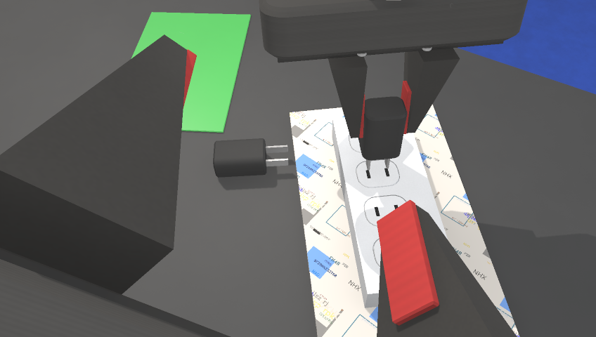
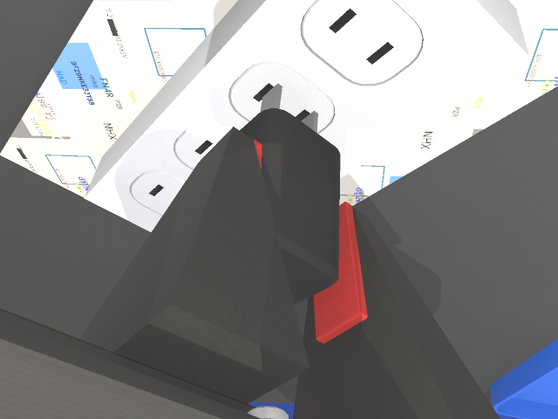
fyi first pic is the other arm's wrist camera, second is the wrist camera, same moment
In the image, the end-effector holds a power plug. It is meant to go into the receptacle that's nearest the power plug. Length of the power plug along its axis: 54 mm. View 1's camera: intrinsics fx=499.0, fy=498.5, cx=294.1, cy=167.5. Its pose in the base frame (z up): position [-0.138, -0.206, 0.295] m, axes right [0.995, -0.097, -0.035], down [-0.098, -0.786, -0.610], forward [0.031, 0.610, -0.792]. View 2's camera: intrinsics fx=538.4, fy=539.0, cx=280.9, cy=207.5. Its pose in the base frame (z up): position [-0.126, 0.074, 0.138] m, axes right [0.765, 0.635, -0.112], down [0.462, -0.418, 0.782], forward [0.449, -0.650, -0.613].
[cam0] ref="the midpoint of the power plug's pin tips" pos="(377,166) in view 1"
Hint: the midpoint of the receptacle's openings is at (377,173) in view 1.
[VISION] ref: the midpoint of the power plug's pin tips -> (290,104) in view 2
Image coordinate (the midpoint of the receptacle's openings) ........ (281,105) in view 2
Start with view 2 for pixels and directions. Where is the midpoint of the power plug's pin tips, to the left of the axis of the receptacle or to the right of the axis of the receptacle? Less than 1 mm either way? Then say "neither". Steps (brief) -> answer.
Tip at (290,104), receptacle at (281,105)
Gap along the axis ≈ 2.7 mm
Pushed straight in, it lands at (291,98)
Its miss has a component of 8.5 px to the right
Scale that way ≈ 3.69 px/mm
Offset = 8.5 / 3.69 = 2.3 mm
Answer: right

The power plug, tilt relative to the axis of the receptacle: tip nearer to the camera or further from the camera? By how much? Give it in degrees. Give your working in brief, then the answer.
Tip at (290,104)
30 mm back along its center line: (281,187)
If it were straight, that would be at (277,190)
The difference has a component of 3.4 px nearer to the camera
At about 2.77 px/mm, that's 3.4 / 2.77 = 1.2 mm
Its back end leans asin(1.2 / 30) = 2° that way, so its tip points further from the camera
Answer: 2° further

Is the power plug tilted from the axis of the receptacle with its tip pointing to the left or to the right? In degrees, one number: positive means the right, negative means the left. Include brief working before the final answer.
Tip at (290,104)
30 mm back along its center line: (281,187)
If it were straight, that would be at (277,190)
The difference has a component of 3.5 px to the right
At about 4.33 px/mm, that's 3.5 / 4.33 = 0.8 mm
Its back end leans asin(0.8 / 30) = 2° that way, so its tip points to the left
Answer: -2

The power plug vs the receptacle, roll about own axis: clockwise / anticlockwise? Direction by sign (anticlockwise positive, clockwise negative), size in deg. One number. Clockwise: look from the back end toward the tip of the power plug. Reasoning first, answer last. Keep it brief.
Across its tip, its midline runs from (270,89) to (310,119)
Matched to the receptacle, that would run from (270,89) to (310,118)
So it's rolled about 1° clockwise
Answer: -1
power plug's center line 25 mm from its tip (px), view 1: (380,140)
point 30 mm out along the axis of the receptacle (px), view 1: (382,144)
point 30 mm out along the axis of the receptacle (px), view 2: (267,189)
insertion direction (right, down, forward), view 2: [0.11, -0.78, 0.61]
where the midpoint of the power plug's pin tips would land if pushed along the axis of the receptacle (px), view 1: (376,168)

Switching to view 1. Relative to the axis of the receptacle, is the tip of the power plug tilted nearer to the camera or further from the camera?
nearer

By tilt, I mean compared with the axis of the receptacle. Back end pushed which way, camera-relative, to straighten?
Toward the camera.

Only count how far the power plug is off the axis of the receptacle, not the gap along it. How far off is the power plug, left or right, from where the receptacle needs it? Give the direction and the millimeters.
1.1 mm left

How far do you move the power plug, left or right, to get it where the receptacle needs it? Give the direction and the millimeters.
1.1 mm right
